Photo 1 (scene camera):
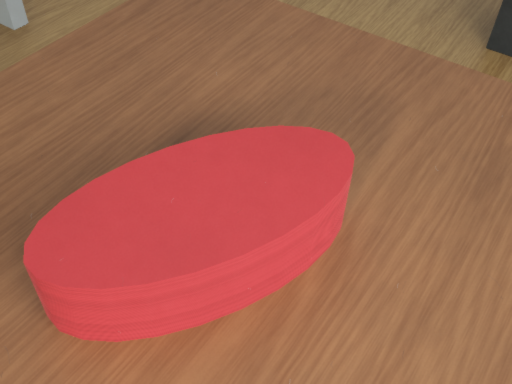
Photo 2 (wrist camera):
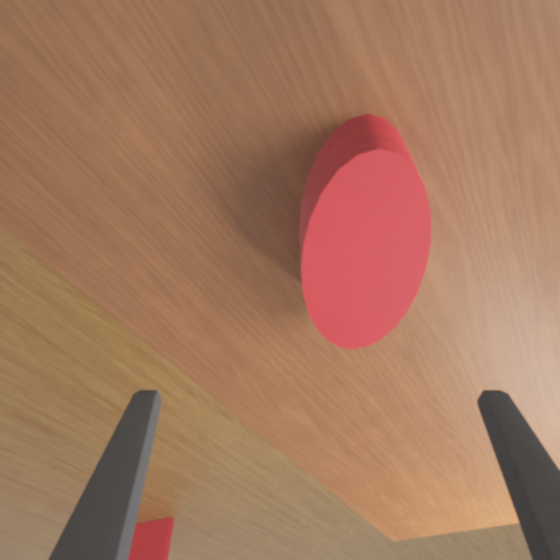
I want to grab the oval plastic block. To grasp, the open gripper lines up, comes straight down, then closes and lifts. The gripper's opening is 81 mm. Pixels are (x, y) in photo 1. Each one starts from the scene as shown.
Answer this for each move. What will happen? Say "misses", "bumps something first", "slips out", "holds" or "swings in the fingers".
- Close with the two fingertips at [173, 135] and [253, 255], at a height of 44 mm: misses
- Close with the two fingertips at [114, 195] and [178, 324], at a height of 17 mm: holds
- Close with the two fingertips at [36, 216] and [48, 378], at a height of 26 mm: slips out
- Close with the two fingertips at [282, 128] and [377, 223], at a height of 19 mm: slips out
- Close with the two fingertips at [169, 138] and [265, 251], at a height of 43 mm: misses
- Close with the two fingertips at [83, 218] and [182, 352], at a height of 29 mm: bumps something first
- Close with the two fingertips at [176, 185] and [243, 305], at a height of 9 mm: holds
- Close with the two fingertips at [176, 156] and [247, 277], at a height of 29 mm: holds
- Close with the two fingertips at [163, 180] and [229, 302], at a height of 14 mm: holds
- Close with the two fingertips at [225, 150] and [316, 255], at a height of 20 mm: holds
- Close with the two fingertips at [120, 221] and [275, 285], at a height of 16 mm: bumps something first
